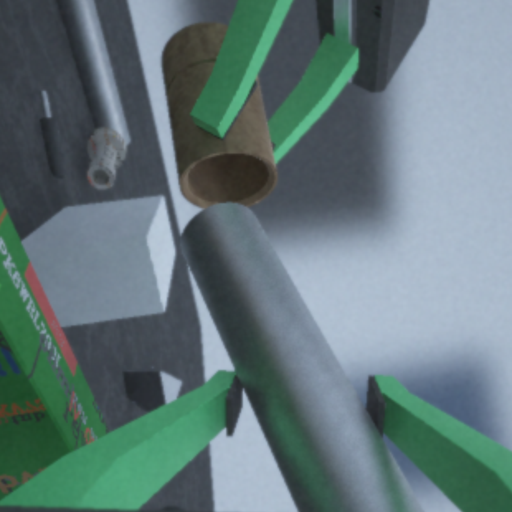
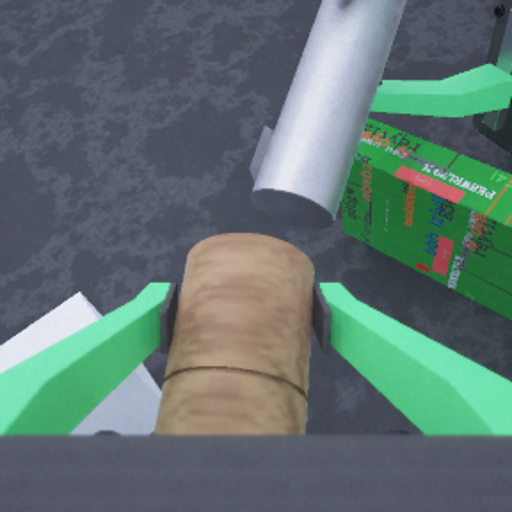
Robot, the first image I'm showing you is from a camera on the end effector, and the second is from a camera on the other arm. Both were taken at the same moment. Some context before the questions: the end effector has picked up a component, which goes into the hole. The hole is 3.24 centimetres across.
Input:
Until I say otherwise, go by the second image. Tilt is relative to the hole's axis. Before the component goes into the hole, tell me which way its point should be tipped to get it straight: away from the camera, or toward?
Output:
Toward
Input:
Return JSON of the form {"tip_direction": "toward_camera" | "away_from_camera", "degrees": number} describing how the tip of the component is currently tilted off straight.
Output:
{"tip_direction": "away_from_camera", "degrees": 17}
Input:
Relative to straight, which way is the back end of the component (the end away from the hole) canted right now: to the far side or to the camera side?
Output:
Camera side
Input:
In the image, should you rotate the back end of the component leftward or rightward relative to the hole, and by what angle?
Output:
Leftward, 13°
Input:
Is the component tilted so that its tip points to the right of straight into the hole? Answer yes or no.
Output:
no
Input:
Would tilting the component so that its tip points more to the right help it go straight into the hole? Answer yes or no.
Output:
yes
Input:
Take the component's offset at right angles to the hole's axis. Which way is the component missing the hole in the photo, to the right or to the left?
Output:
It's missing it to the right.
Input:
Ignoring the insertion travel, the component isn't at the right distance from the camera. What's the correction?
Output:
Bring it closer to the camera.
